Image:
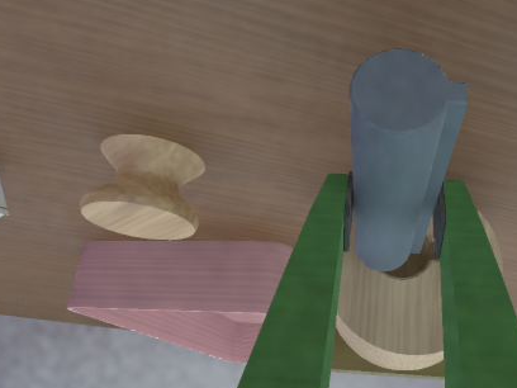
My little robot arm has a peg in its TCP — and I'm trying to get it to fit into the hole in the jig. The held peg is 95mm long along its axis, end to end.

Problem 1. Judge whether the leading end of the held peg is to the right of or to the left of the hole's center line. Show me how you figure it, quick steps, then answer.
Leading end at [383, 245], hole at [401, 247]
Gap along the axis ≈ 3.2 mm
Pushed straight in, it lands at [382, 247]
Its miss has a component of 18.5 px left
Scale that way ≈ 2.87 px/mm
Offset = 18.5 / 2.87 = 6.4 mm
So: Left
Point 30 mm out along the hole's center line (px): [408, 217]
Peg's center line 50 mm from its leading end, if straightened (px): [389, 185]
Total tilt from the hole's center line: 0°
